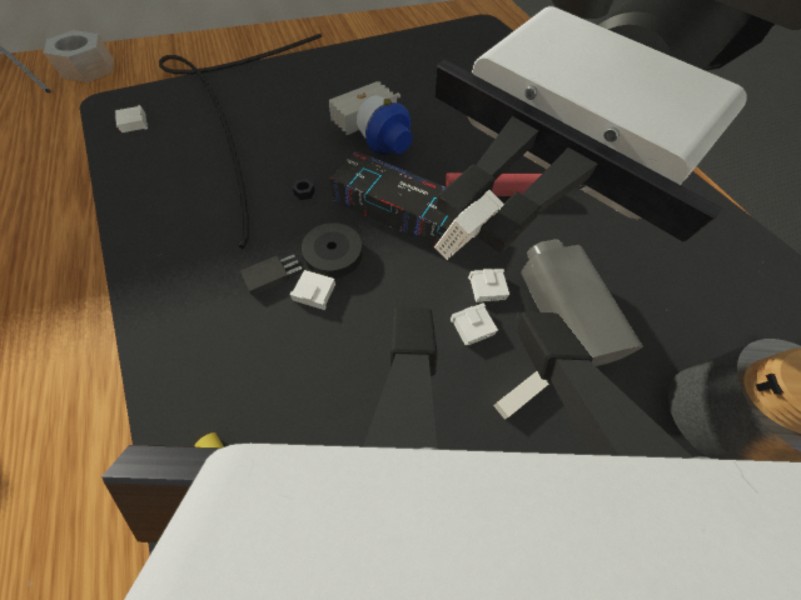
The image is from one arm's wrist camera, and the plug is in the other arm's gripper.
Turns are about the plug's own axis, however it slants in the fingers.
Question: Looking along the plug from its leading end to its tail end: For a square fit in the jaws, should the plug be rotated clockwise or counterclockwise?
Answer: Counterclockwise
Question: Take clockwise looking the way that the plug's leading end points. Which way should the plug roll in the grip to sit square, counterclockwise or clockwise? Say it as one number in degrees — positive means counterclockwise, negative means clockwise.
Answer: -15
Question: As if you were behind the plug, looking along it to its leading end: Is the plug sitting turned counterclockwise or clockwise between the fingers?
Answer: Counterclockwise
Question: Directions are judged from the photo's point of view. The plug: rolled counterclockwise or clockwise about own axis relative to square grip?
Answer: Clockwise
